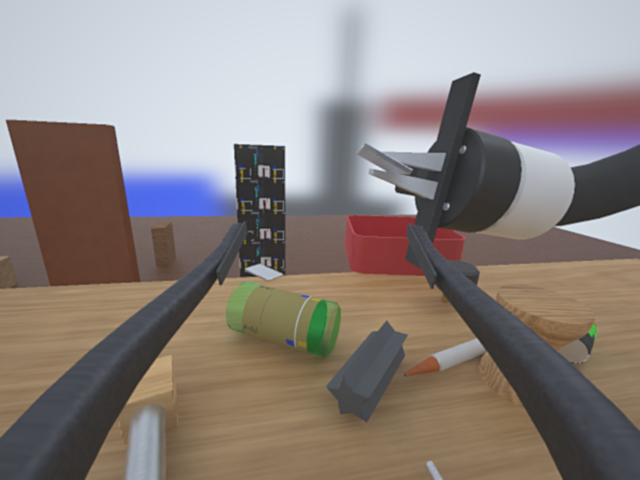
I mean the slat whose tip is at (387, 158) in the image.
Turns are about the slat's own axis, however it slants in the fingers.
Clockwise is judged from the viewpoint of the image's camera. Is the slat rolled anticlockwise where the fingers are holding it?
No
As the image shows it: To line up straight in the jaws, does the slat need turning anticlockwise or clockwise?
Anticlockwise
